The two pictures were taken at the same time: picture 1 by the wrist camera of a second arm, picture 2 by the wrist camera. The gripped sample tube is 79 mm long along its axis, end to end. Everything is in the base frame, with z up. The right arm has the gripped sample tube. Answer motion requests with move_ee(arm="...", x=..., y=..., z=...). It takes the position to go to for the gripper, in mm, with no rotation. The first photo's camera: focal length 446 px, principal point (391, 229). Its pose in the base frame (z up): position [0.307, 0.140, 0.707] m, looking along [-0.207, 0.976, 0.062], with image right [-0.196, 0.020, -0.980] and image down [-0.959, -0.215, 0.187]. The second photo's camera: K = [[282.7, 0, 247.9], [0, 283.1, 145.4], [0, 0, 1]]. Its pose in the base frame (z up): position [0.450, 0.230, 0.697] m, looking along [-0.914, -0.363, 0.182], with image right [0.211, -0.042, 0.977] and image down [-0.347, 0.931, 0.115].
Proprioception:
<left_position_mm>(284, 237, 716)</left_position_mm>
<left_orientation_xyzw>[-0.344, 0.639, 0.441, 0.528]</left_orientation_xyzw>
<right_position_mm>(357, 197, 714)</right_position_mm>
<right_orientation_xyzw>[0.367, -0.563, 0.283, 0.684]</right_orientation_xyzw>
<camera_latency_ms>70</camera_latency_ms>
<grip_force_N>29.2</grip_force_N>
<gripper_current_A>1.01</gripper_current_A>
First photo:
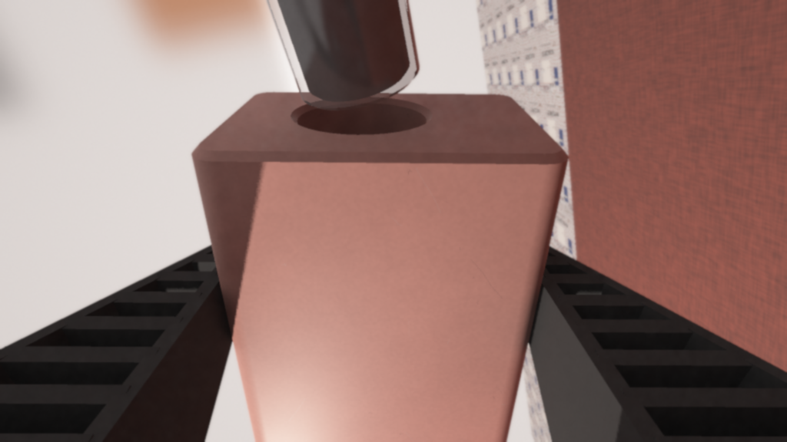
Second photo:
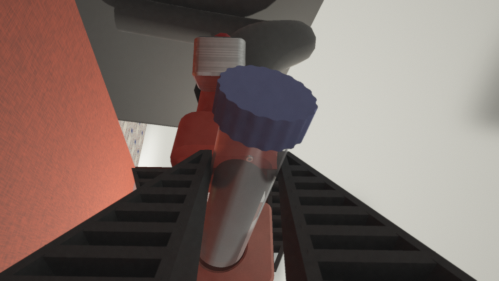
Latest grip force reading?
29.2 N
